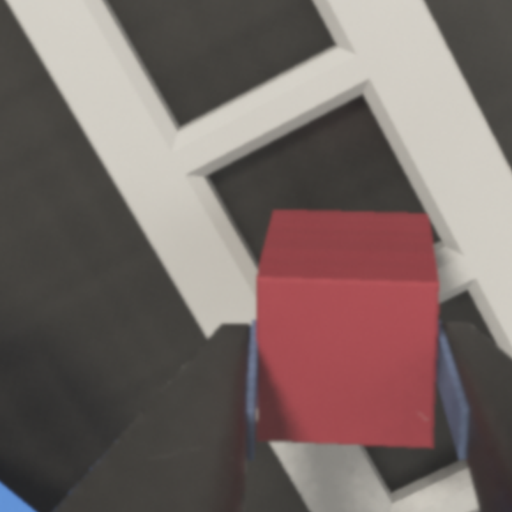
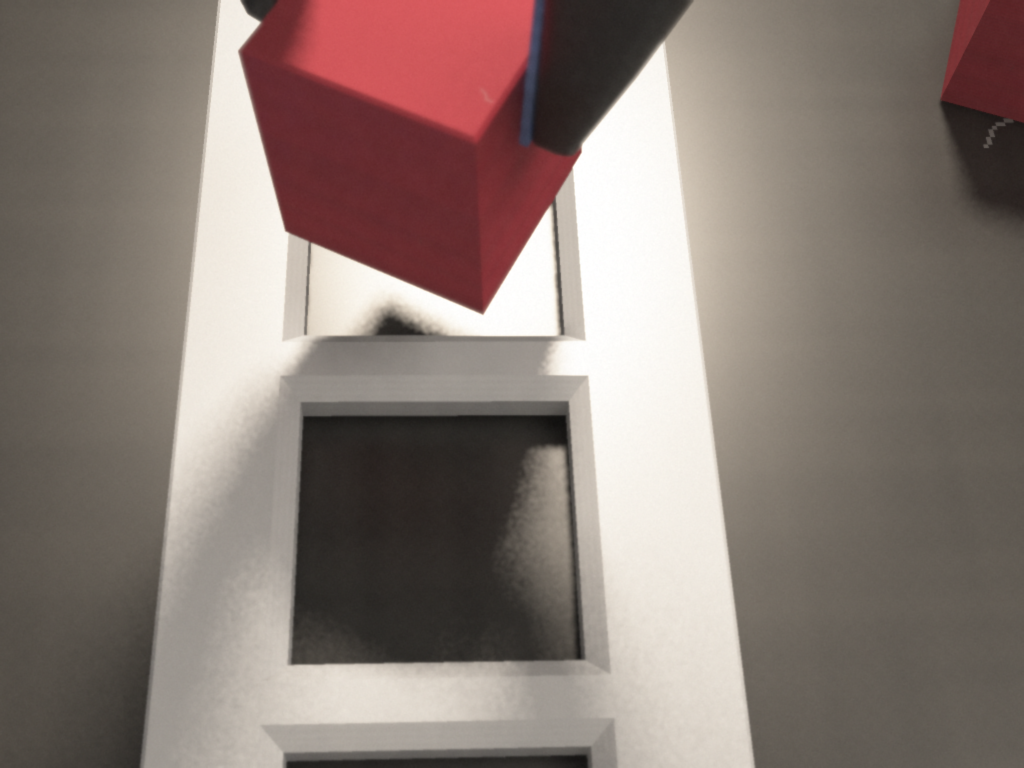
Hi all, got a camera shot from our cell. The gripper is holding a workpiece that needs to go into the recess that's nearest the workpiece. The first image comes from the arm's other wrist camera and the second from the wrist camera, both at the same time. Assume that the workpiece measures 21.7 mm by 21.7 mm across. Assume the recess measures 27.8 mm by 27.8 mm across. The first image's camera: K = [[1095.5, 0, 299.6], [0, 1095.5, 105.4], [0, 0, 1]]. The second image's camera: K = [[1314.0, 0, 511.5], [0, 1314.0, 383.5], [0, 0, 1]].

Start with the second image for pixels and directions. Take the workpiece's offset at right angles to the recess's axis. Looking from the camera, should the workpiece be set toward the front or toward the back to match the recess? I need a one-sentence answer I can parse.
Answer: It should be set toward the back.
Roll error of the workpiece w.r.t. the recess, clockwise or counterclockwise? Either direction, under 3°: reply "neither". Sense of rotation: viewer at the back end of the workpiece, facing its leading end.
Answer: Clockwise
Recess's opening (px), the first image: (325, 215)
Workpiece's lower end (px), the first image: (349, 282)
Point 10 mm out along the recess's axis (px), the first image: (326, 237)
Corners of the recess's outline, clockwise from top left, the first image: (202, 180), (363, 95), (446, 250), (288, 330)
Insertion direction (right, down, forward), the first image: [0.00, -0.21, 0.98]
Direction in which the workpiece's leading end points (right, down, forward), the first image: [0.06, -0.23, 0.97]
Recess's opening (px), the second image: (434, 218)
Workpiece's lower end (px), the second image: (436, 193)
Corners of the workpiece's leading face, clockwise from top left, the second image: (394, 82), (582, 155), (483, 317), (285, 233)
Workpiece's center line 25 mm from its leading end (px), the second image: (419, 6)
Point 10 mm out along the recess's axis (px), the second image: (435, 160)
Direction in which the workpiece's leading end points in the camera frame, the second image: [0.00, 0.49, 0.87]
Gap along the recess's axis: 0.0131 m
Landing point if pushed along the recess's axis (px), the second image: (435, 268)
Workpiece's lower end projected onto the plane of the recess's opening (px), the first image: (346, 251)
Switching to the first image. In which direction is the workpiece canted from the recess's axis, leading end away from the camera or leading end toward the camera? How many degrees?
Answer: Toward, 1°
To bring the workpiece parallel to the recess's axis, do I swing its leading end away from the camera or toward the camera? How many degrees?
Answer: Away, 1°
